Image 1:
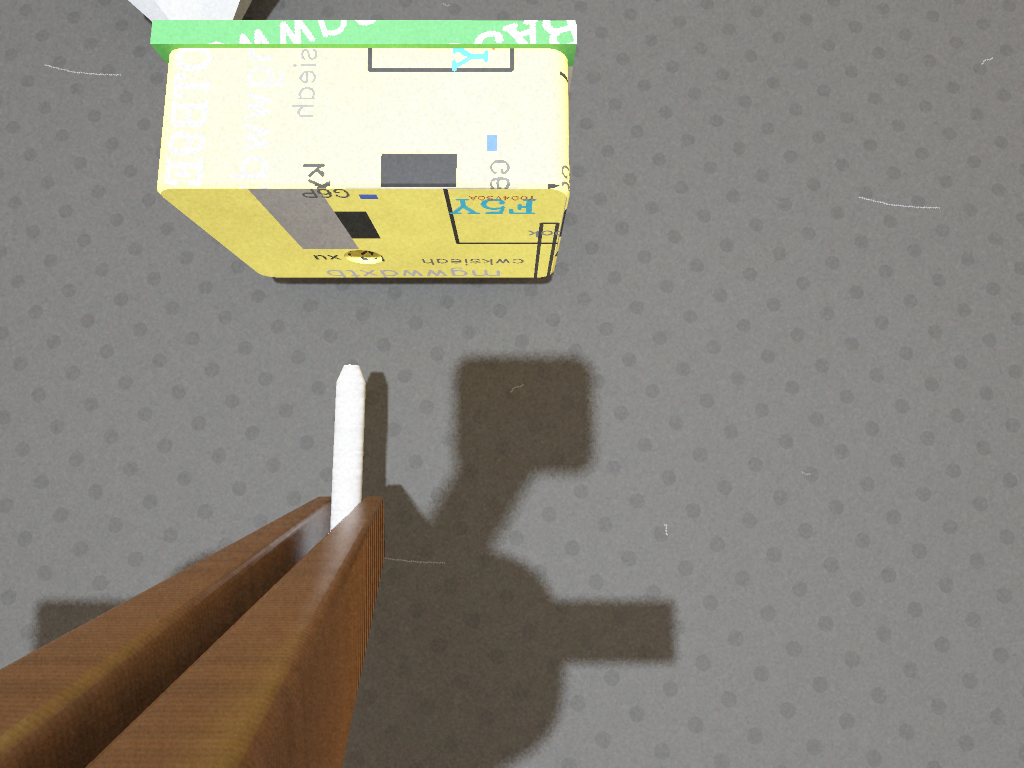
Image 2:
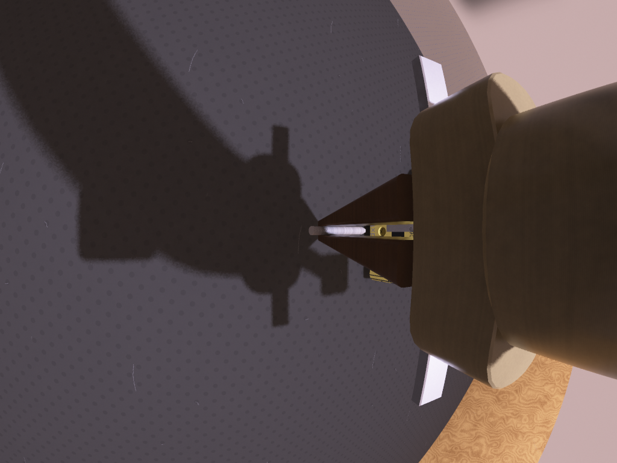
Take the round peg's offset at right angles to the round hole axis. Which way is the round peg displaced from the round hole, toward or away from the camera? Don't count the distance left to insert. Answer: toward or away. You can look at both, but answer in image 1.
toward
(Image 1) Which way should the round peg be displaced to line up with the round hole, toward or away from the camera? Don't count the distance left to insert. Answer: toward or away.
away
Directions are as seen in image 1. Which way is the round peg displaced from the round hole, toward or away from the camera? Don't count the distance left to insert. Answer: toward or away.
toward
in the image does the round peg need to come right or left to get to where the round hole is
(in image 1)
right
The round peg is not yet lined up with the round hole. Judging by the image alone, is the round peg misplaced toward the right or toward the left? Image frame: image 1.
Toward the left
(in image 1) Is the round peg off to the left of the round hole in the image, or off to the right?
It's off to the left.
